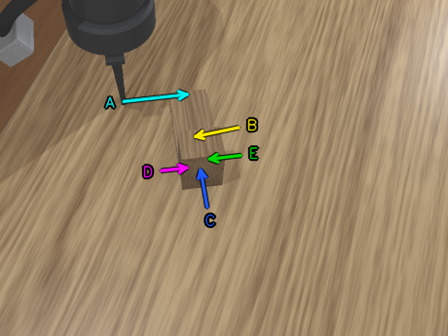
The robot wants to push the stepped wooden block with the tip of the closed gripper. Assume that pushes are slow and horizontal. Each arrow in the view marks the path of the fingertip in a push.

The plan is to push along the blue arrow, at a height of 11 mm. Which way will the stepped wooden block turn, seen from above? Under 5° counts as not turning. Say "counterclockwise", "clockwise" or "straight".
straight
